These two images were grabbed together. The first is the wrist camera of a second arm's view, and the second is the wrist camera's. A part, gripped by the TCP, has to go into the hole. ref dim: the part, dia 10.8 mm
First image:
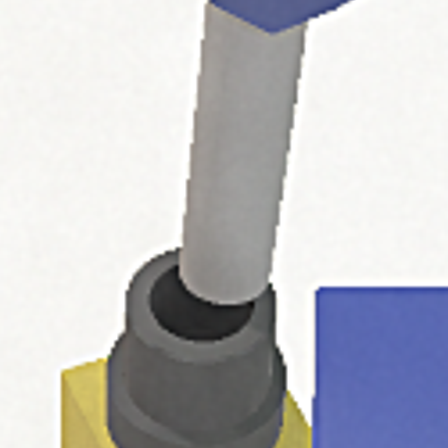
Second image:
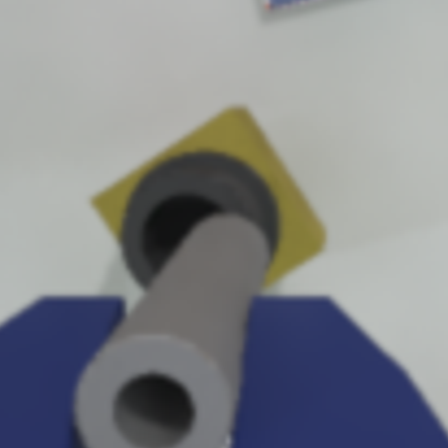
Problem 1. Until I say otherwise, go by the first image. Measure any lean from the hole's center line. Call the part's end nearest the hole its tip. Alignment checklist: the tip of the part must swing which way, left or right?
right
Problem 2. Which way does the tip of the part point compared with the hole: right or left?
Left
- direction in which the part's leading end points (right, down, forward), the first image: [-0.11, 0.61, 0.78]
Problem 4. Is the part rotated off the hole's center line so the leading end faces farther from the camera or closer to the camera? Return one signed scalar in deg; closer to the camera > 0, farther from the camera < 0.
1.4
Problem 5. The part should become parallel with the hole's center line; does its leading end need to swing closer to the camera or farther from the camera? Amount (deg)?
farther, 1.4 deg
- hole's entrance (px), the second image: (188,240)
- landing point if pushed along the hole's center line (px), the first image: (224,271)
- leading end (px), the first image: (225,269)
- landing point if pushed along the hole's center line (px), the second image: (227,256)
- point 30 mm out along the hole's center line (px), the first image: (214,118)
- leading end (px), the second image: (226,256)
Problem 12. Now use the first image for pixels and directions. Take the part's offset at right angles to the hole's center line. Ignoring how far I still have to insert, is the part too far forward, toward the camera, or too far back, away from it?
It's too far back.
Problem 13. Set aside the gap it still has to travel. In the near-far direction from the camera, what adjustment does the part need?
Move it nearer the camera.
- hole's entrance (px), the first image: (201,301)
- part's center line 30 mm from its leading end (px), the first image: (248,81)
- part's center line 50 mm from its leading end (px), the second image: (187,340)
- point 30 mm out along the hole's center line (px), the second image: (151,270)
